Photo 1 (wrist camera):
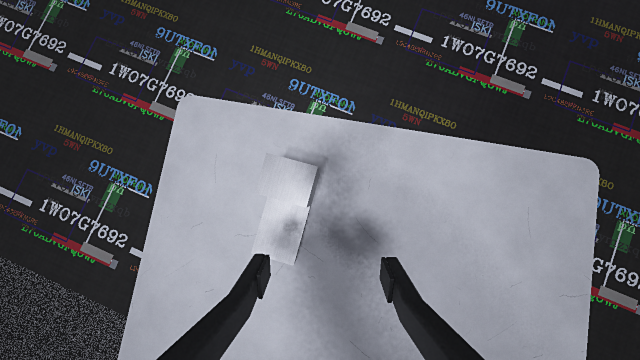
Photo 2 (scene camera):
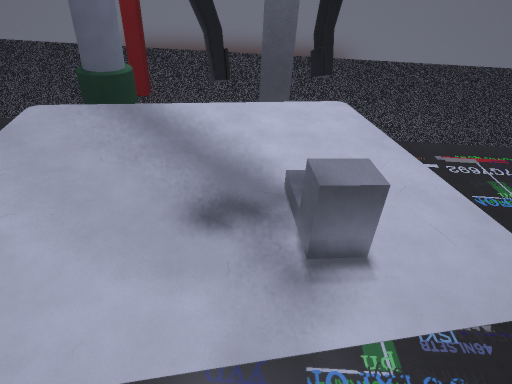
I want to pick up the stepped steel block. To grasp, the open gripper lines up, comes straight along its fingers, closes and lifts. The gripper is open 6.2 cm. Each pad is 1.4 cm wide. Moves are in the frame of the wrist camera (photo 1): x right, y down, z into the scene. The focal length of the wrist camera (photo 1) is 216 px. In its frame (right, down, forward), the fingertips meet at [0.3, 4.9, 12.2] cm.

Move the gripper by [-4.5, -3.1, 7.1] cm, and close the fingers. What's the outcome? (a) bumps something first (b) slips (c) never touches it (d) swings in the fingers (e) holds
a
